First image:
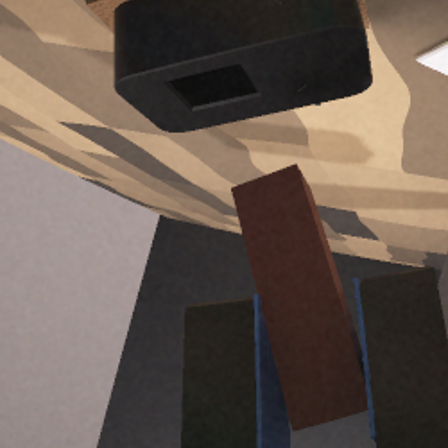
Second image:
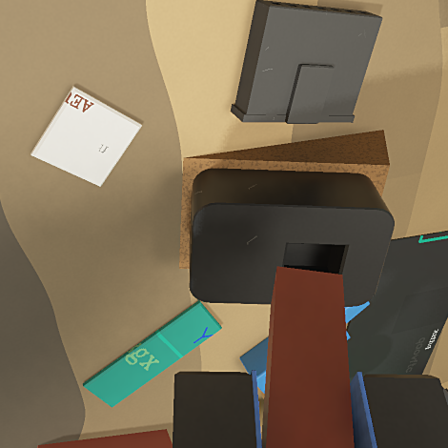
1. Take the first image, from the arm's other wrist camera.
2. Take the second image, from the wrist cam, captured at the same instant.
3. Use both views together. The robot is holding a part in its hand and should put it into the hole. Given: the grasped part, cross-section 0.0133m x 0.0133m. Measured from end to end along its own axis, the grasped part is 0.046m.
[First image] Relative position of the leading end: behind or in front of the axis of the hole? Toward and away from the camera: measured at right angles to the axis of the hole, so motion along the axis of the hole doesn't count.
behind

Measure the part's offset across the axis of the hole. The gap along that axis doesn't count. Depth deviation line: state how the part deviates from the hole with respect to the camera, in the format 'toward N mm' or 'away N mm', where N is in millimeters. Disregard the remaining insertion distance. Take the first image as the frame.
away 8 mm

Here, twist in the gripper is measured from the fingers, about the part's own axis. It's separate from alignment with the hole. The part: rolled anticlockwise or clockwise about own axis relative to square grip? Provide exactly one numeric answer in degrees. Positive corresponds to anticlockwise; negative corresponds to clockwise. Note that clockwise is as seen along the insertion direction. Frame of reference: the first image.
+1

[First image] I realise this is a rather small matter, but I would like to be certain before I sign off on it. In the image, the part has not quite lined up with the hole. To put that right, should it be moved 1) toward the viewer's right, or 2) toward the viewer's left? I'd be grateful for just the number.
2

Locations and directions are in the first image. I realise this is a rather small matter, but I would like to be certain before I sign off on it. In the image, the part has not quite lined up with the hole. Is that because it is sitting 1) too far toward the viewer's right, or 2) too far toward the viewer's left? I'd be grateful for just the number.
1

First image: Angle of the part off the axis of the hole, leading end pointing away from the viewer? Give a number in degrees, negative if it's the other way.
+10

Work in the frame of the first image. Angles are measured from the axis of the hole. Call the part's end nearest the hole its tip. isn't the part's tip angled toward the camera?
no

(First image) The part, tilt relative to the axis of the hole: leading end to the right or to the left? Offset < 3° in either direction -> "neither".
left

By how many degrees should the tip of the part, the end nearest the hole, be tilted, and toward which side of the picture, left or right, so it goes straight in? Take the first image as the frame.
7° to the right
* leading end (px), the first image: (272, 188)
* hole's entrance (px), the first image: (214, 89)
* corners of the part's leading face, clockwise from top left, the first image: (230, 187), (296, 163), (310, 188), (251, 210)
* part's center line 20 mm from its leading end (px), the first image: (299, 282)
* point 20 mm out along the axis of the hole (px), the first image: (225, 186)
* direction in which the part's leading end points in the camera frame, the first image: [-0.21, -0.80, 0.57]
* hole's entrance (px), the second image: (312, 268)
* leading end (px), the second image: (304, 291)
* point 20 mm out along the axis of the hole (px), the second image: (330, 326)
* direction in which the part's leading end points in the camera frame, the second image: [0.17, -0.62, 0.77]
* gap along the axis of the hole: 20 mm
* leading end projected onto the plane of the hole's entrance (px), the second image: (290, 238)
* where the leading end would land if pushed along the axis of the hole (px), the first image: (260, 99)

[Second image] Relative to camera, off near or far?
Near
